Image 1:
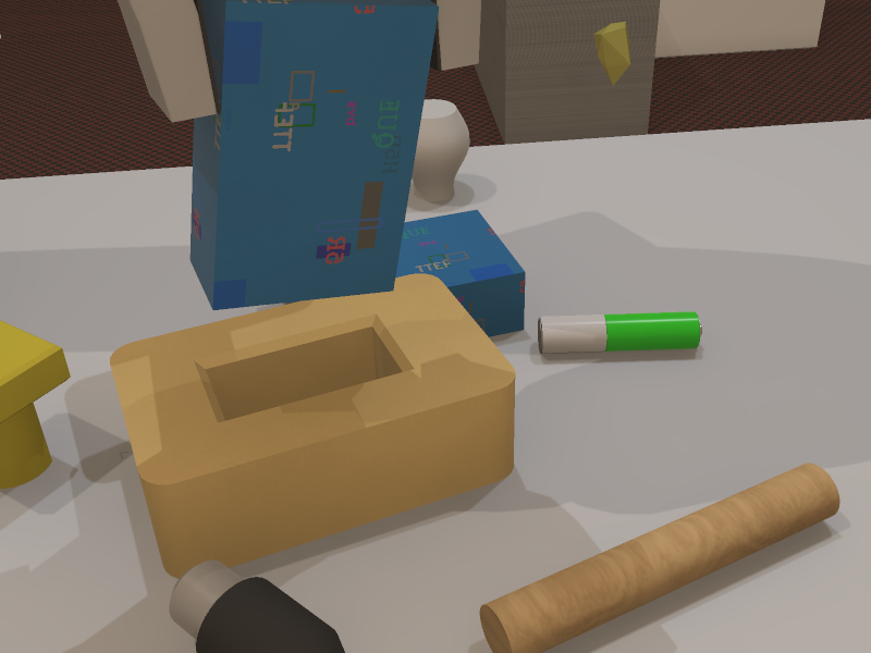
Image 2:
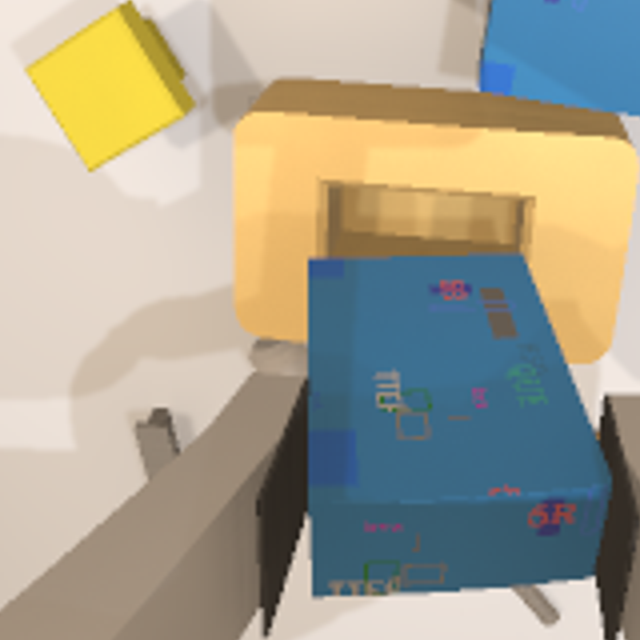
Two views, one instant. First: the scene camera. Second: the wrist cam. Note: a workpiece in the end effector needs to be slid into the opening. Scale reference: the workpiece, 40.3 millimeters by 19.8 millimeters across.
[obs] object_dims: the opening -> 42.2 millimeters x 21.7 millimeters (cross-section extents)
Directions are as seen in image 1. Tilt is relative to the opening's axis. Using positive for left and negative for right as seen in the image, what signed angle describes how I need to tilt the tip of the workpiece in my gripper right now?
-11°
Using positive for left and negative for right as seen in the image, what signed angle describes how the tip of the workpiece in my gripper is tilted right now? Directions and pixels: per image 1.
11°
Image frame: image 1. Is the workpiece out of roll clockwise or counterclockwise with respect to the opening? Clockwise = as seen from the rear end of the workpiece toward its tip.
counterclockwise
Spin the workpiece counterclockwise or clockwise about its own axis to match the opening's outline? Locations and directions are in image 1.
clockwise
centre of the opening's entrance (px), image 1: [302, 364]
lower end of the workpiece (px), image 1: [292, 276]
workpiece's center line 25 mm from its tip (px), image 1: [301, 173]
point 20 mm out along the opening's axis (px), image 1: [293, 292]
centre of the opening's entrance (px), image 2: [422, 243]
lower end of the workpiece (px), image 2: [414, 300]
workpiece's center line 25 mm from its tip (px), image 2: [429, 379]
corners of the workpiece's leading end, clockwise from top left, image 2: [307, 257], [522, 252], [514, 337], [309, 343]
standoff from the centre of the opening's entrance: 24.6 mm
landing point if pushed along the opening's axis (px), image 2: [422, 246]
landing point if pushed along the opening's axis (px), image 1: [303, 366]
